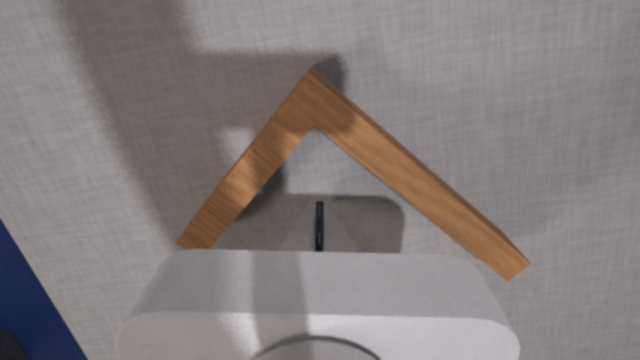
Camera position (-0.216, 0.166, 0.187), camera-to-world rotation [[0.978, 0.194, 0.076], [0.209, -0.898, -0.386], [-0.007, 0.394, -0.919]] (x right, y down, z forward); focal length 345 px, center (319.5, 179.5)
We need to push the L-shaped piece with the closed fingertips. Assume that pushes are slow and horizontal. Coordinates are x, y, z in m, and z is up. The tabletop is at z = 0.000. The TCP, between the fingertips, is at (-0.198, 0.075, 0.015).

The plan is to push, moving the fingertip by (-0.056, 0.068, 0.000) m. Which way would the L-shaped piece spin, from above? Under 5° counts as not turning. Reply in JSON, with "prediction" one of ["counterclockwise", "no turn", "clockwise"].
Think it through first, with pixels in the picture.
The push goes from (319, 211) to (233, 64).
In the picture, it goes mostly up.
The center of mass is at (348, 177).
The push's line passes left of the center of mass.
Pushing up, left of the center of mass, turns it clockwise.
Answer: {"prediction": "clockwise"}

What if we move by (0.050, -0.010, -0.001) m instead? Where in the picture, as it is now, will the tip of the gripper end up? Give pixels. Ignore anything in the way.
(399, 241)
